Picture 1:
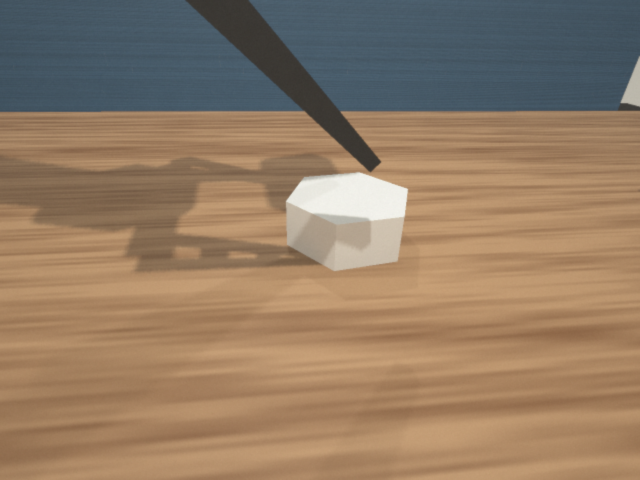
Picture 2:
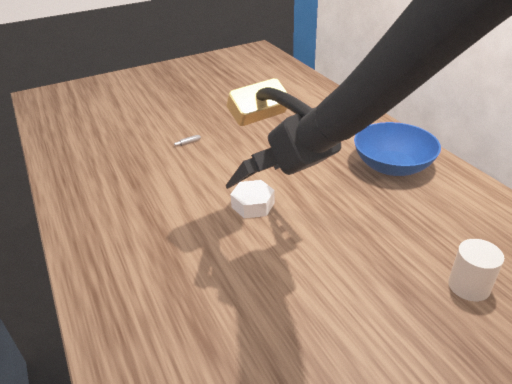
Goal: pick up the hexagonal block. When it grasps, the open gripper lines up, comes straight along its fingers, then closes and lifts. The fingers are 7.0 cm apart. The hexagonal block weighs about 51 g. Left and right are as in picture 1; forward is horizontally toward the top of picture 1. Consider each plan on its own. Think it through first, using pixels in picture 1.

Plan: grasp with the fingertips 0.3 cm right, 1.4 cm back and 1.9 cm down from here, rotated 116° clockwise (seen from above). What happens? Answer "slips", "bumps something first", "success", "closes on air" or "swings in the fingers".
Open fingertips: (274, 177) and (435, 196)
Their height above the table: 3.3 cm
Way in: clear.
Between the pads: nothing. They close 1.1 cm short of it.
Answer: closes on air

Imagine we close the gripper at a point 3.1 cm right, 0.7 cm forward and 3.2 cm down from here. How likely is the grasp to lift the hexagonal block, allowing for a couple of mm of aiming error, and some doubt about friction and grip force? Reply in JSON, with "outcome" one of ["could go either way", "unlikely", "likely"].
Open fingertips: (379, 171) and (435, 230)
Their height above the table: 2.0 cm
Way in: clear.
The fingers overlap it by 0.7 cm from their tips.
They meet a corner or a slope.
That's too steep for friction to hold.
Answer: {"outcome": "unlikely"}

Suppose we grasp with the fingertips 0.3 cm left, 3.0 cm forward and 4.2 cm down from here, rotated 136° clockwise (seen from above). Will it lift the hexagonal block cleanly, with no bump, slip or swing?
Open fingertips: (282, 179) and (390, 210)
Their height above the table: 1.0 cm
Way in: a finger hits the hexagonal block at (394, 198).
Answer: No.
